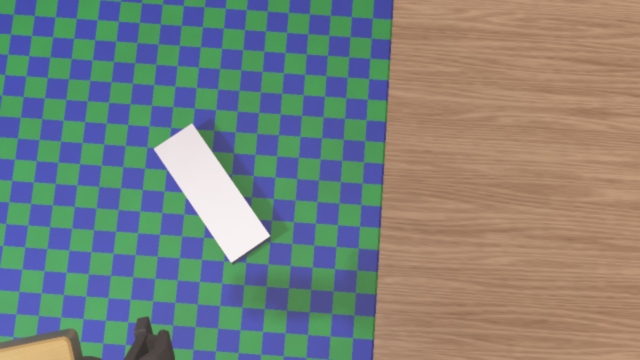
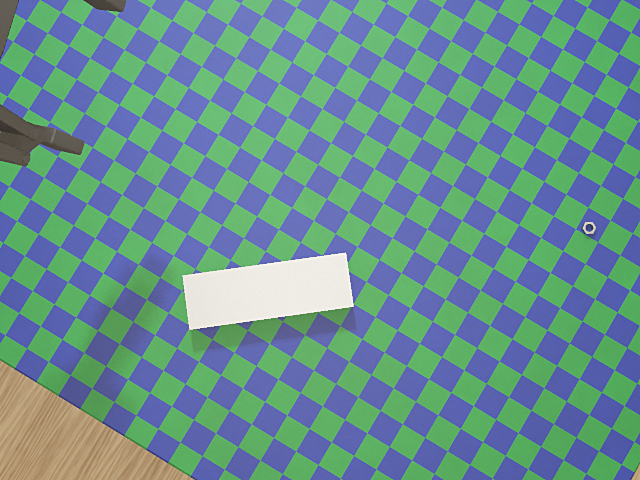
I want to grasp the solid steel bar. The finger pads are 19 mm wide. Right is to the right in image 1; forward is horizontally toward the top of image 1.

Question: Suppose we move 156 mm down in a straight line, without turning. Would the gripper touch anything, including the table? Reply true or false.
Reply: false
